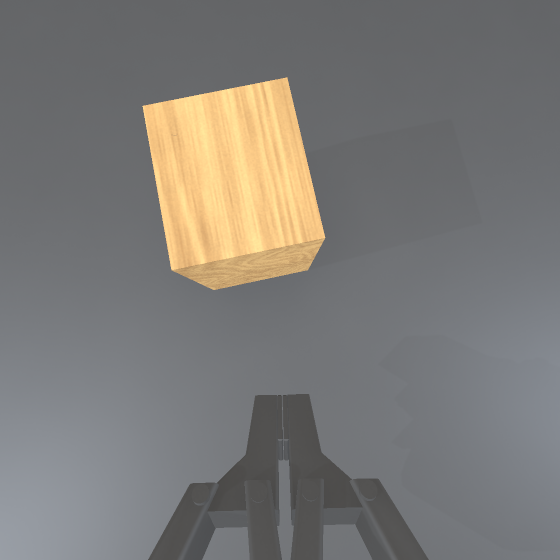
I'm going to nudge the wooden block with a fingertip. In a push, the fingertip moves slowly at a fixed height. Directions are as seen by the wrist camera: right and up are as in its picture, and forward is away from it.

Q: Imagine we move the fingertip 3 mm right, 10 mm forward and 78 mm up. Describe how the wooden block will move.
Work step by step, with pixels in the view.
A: The push goes from (282, 406) to (289, 190).
In the view, it goes mostly up.
The center of mass is at (242, 205). Projected to the push's height, it's at (238, 192).
The push's line passes right of the center of mass.
Pushing up, right of the center of mass, turns it counterclockwise.
Answer: It slides, and turns counterclockwise by about 25° (seen from above).

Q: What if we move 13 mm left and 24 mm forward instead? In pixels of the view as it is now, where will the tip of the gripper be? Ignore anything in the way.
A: (251, 384)
